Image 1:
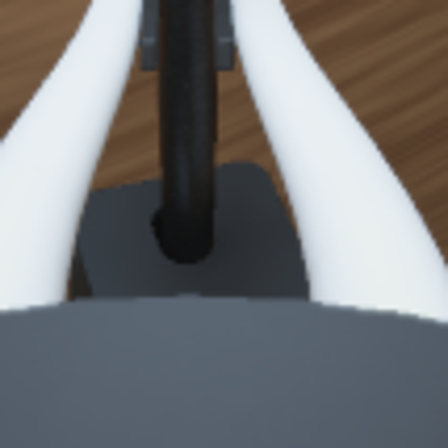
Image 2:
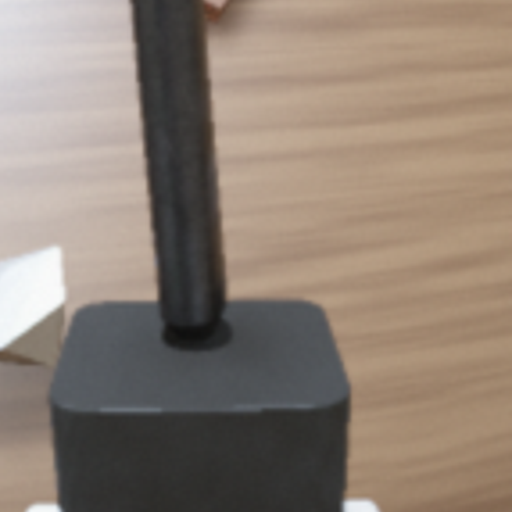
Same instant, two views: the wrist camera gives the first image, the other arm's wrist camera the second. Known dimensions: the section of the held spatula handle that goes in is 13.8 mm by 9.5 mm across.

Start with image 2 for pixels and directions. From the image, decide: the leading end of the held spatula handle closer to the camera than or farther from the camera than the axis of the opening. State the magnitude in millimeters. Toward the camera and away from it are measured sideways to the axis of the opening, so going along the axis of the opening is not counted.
3.0 mm closer
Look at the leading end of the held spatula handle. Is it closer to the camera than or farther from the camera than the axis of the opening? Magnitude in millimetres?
3.0 mm closer
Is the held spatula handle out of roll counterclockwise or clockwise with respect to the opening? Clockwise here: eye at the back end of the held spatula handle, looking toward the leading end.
Clockwise
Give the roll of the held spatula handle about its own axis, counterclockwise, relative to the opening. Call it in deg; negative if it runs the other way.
-14
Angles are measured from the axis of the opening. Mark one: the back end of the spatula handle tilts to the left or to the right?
left
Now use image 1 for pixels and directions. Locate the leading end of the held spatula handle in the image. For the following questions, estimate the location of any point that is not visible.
(187, 241)
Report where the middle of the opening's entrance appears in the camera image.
(182, 232)
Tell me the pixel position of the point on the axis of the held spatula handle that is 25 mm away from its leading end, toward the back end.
(187, 181)
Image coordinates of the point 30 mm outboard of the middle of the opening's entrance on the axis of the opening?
(192, 155)
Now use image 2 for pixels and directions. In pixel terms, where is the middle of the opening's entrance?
(196, 332)
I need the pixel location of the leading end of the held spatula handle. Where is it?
(196, 331)
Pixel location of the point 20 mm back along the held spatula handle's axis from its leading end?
(185, 209)
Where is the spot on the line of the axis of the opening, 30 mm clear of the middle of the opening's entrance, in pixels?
(193, 147)
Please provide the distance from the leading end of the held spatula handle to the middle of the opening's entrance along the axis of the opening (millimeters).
1.3
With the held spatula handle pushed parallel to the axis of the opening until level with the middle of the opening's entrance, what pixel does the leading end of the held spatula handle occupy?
(196, 339)
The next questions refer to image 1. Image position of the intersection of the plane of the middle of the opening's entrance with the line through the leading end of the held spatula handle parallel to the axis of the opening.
(187, 244)
